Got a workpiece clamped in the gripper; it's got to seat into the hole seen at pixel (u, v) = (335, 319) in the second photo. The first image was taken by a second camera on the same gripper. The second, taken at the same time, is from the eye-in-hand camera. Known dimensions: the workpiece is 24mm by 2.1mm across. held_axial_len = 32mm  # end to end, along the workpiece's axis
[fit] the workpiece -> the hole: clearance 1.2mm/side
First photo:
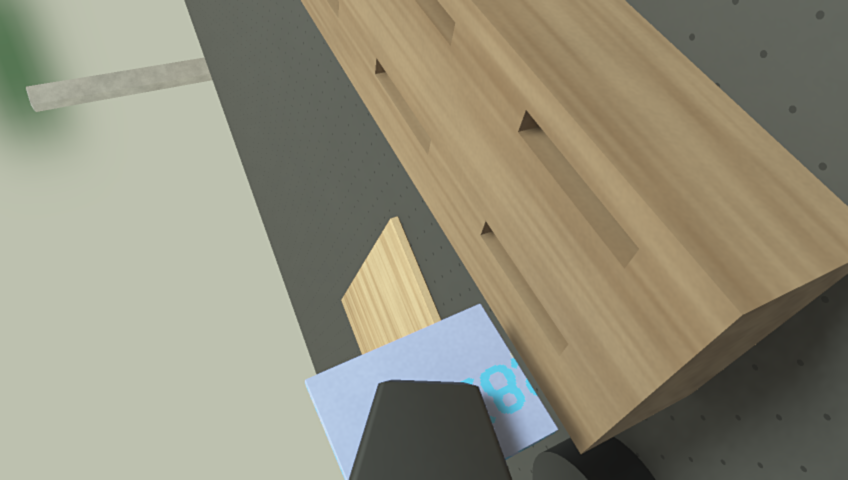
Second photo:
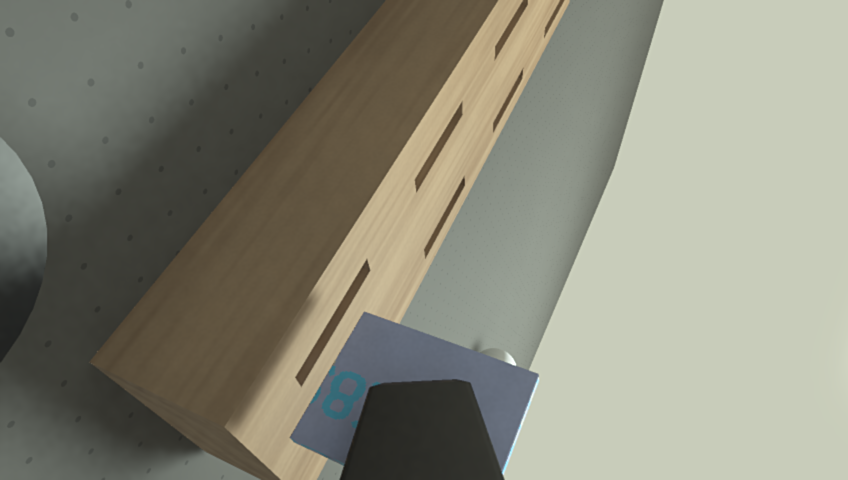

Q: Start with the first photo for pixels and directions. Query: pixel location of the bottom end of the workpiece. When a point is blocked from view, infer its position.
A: (516, 364)
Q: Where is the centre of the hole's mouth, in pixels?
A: (520, 285)
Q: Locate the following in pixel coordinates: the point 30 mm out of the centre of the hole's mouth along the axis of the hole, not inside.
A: (358, 348)
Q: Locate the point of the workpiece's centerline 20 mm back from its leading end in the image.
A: (407, 417)
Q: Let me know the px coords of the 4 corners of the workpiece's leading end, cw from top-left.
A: (481, 303), (559, 428), (555, 432), (479, 308)
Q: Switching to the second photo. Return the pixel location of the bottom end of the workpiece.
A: (330, 372)
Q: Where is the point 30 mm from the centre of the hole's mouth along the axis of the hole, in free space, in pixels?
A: (487, 379)
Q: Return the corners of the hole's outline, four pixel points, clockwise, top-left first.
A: (367, 258), (370, 270), (301, 387), (294, 377)
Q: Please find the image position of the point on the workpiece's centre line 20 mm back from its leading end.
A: (438, 417)
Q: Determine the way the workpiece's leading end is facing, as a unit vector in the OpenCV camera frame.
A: [-0.90, -0.26, 0.35]
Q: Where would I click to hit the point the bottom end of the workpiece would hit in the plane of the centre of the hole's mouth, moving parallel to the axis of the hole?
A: (298, 359)
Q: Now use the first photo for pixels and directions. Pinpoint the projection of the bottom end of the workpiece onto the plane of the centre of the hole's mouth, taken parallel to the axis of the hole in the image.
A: (546, 351)
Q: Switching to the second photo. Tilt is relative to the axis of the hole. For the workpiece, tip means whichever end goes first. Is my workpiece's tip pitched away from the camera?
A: Yes.
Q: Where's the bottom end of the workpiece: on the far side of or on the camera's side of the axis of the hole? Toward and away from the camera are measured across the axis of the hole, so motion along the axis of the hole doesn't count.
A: camera's side
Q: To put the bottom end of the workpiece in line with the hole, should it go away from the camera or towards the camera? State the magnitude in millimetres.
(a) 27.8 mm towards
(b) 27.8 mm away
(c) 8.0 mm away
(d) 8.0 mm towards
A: c
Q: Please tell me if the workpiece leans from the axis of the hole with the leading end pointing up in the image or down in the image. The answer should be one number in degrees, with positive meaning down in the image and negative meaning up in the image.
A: +1
